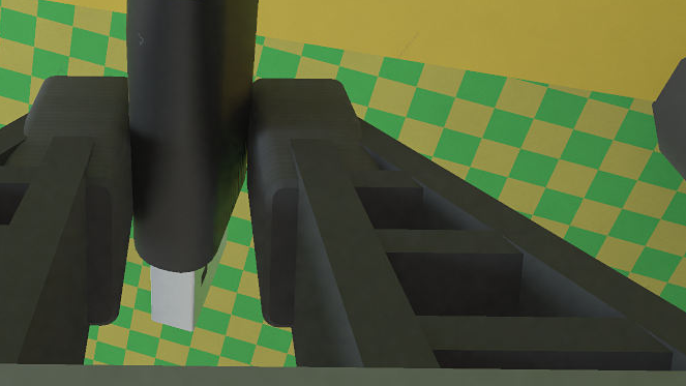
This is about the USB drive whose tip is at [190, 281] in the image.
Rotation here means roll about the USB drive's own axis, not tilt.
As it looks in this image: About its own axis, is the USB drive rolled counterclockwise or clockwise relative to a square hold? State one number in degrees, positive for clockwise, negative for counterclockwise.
17
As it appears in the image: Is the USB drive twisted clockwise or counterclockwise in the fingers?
clockwise
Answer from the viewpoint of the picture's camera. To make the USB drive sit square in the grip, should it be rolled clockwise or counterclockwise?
counterclockwise
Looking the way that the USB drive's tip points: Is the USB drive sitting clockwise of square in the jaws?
yes
